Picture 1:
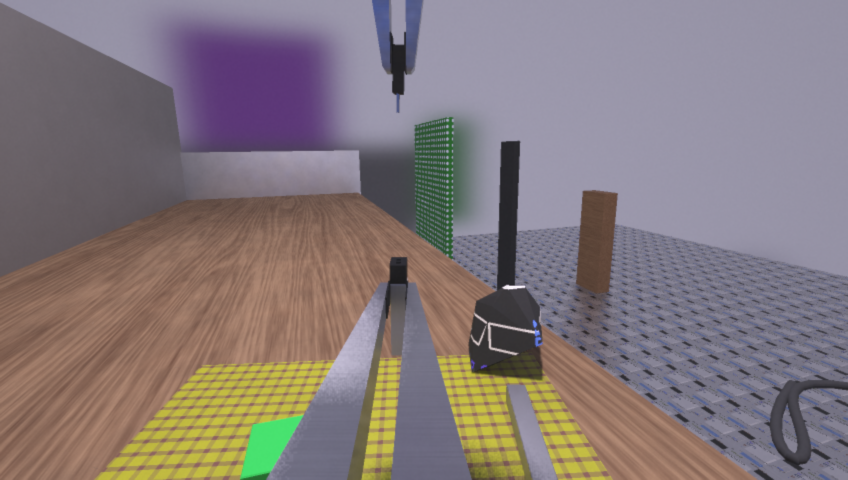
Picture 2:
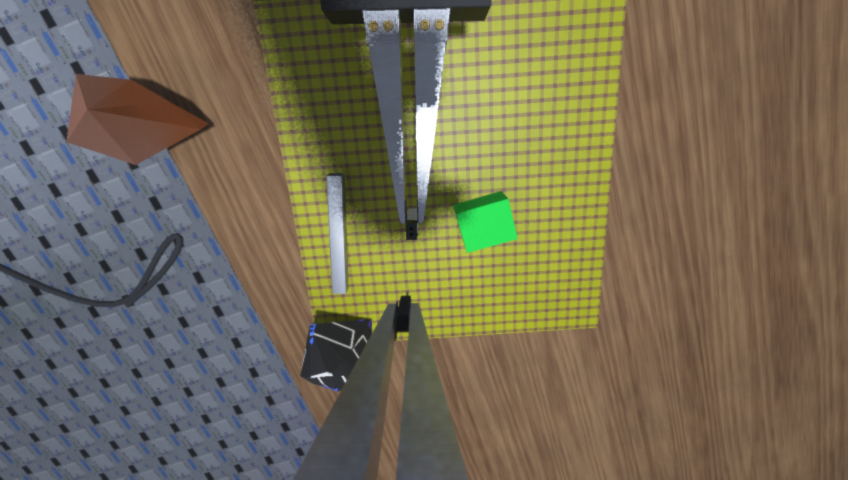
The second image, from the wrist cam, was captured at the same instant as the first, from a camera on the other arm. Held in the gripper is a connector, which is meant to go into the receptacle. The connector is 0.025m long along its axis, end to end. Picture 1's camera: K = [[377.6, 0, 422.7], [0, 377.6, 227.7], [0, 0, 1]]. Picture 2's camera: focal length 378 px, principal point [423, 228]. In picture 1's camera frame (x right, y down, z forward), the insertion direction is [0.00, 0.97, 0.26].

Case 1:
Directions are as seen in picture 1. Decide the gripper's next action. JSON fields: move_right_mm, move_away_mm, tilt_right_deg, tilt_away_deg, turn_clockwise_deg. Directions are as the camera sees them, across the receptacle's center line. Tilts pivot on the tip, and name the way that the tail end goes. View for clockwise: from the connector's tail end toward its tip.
{"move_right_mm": -0.8, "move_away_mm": -13.9, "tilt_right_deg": -2, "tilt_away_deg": 0, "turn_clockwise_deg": 0}

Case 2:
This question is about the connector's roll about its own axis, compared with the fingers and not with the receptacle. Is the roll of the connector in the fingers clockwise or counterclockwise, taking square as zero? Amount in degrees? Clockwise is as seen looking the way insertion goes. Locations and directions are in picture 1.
Hard to tell from this view: probably between 28° clockwise and 5° counterclockwise. A closer look or another angle would help.

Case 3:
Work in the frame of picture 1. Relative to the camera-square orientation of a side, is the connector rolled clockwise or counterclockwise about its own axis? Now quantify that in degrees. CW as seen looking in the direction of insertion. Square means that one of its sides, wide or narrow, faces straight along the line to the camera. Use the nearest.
Can't tell exactly from this view: probably between 9° clockwise and 34° counterclockwise. A closer look or another angle would help.
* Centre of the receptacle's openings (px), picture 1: [398, 261]
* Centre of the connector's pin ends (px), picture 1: [397, 112]
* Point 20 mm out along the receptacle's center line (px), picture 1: [397, 215]
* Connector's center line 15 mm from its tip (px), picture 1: [398, 74]
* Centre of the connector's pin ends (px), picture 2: [407, 296]
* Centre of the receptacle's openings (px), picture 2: [411, 231]
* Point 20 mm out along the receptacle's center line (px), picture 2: [410, 241]
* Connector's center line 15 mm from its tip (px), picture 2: [404, 311]
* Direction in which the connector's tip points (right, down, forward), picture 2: [0.05, -0.26, 0.96]
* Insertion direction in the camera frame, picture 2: [0.01, -0.26, 0.97]
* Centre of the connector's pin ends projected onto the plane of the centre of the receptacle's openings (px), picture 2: [412, 253]
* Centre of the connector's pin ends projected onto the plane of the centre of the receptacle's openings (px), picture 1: [400, 250]
